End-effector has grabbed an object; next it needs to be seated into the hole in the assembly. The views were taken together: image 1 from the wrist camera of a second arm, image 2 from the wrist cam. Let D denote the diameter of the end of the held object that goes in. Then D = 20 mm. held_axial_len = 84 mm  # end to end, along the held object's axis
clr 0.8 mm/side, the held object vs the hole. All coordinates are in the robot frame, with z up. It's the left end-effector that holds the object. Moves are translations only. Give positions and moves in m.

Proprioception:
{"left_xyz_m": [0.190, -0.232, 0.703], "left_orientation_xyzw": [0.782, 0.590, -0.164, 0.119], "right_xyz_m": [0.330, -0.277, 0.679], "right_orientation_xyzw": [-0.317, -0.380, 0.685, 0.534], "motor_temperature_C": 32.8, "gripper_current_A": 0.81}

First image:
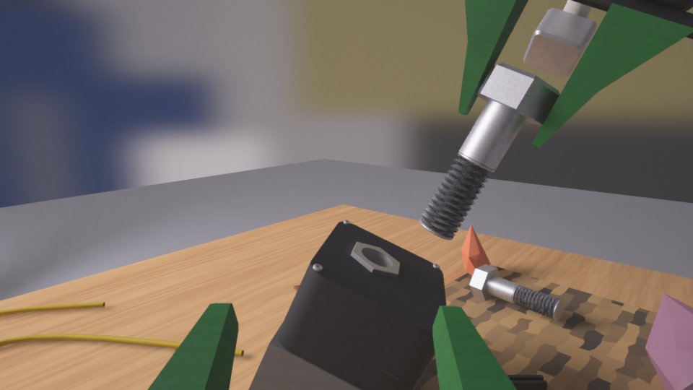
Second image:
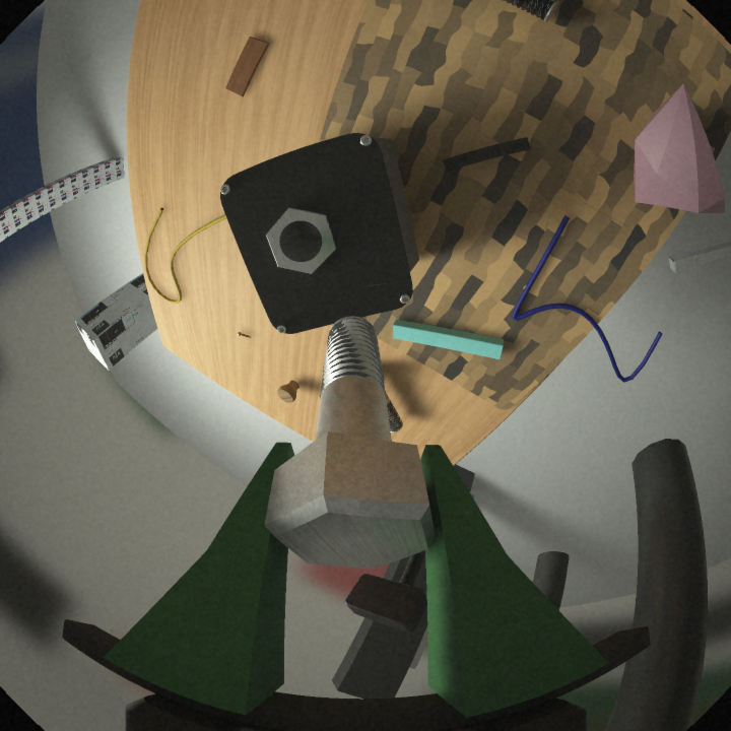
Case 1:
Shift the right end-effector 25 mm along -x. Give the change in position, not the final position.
[-0.025, 0.000, 0.000]
